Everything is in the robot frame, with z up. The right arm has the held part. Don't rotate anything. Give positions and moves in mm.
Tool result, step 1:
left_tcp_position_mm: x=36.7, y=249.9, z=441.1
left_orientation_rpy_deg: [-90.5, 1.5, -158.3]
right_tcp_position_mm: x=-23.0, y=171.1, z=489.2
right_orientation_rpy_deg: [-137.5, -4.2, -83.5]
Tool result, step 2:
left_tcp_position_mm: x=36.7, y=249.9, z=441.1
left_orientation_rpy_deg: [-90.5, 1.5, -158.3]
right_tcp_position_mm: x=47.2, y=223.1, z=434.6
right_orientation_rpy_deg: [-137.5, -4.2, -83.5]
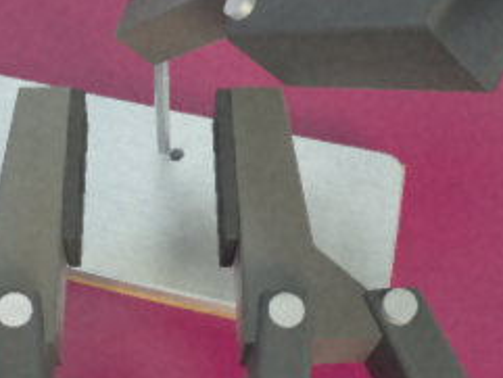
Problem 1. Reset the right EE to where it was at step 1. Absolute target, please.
x=-23.0, y=171.1, z=489.2
